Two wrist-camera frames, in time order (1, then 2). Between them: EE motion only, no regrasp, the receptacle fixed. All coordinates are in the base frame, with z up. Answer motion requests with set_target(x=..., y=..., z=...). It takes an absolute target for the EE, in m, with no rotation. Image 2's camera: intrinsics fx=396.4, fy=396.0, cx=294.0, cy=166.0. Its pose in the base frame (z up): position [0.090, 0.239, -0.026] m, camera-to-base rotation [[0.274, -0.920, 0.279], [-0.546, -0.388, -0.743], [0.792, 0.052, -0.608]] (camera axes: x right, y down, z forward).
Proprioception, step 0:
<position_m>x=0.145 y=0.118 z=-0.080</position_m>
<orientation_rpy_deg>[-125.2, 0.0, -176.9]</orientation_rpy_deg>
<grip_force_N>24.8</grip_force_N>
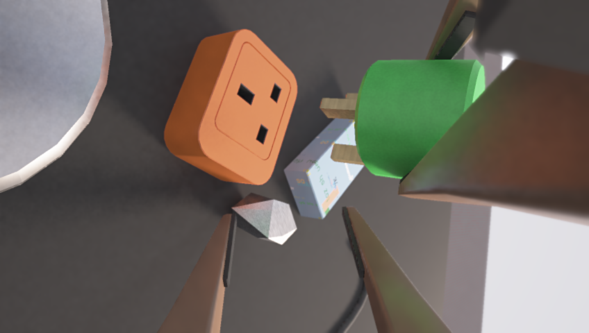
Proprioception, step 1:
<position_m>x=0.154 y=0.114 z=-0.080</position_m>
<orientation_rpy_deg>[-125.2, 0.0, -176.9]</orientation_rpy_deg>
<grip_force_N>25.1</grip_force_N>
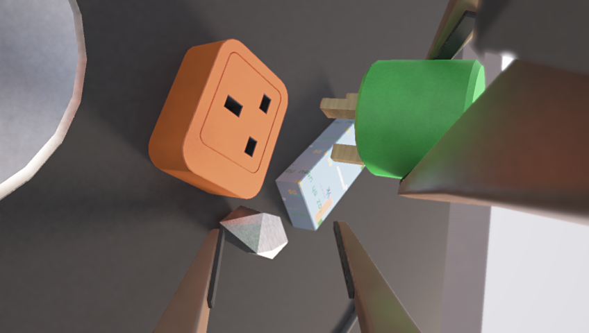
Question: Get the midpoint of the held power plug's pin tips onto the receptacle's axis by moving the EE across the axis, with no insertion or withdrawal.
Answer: set_target(x=0.154, y=0.118, z=-0.080)
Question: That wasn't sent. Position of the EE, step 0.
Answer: x=0.145 y=0.118 z=-0.080
